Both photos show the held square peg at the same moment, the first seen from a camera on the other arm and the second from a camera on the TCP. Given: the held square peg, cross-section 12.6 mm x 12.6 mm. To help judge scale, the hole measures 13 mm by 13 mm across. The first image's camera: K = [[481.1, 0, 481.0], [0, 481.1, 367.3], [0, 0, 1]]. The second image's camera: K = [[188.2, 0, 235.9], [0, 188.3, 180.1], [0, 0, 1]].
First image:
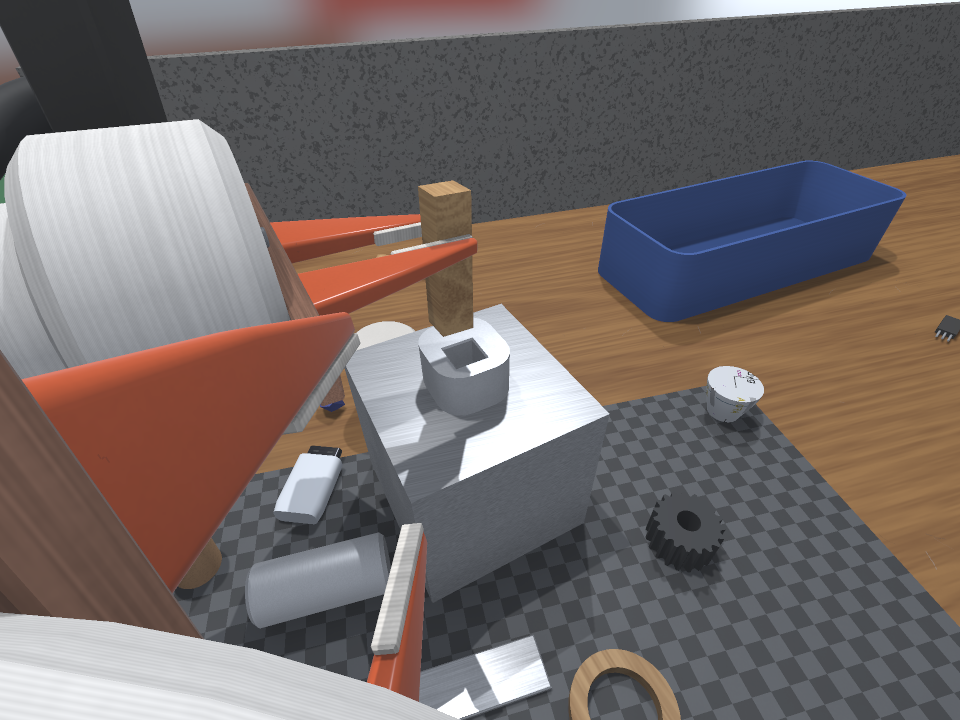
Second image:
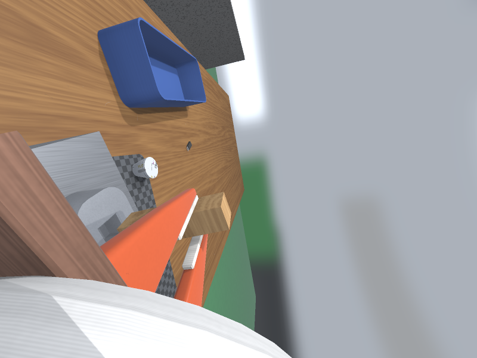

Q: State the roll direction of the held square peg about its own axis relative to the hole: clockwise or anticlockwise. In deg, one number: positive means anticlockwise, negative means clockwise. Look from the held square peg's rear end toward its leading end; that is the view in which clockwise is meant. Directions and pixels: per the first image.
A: 2
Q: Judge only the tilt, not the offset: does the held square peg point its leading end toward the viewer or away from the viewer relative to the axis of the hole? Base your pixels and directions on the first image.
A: toward
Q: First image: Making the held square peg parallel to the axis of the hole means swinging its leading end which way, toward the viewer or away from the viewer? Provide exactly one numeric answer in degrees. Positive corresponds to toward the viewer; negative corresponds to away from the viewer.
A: -5
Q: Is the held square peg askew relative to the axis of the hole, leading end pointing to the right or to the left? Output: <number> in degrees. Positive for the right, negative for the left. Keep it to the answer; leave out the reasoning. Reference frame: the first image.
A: -1
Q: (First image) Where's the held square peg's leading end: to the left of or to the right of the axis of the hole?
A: left
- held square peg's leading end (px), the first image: (450, 324)
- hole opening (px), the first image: (464, 352)
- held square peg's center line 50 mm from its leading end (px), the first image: (444, 189)
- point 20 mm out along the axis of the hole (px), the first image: (462, 311)
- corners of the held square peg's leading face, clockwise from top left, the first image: (428, 321), (458, 313), (473, 327), (443, 337)
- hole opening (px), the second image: (114, 230)
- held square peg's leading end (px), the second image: (130, 230)
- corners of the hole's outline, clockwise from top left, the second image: (99, 229), (116, 213), (126, 231), (111, 248)
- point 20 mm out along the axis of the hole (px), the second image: (147, 227)
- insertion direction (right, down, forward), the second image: [-0.98, 0.13, 0.17]
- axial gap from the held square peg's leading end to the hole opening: 14.1 mm
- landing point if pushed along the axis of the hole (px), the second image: (106, 232)
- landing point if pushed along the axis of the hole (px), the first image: (453, 352)
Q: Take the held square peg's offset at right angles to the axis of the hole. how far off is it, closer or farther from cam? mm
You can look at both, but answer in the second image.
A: closer, 4.5 mm
